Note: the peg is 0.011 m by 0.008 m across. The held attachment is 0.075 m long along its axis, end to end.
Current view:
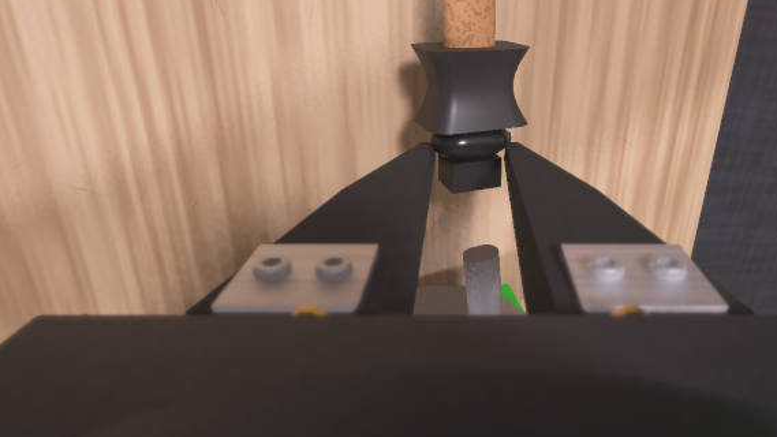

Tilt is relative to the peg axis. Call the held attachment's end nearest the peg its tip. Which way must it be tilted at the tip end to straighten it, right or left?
right
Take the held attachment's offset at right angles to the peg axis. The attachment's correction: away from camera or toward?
Toward the camera.
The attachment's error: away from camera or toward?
Away from the camera.
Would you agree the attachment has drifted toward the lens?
No
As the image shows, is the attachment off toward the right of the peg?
No
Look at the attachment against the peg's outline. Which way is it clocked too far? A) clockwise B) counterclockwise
B
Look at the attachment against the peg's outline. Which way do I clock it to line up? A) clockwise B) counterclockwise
A
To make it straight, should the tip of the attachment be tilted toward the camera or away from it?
The tip should be tilted 8° away from the camera.
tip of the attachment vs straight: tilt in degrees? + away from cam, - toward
-8°
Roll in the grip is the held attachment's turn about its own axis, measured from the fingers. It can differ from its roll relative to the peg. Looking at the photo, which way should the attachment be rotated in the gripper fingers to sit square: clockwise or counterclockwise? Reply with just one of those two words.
clockwise
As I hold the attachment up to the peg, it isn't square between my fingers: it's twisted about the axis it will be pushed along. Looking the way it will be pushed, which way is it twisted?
Counterclockwise
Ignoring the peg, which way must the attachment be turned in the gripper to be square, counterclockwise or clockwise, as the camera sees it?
It must be turned clockwise in the gripper.
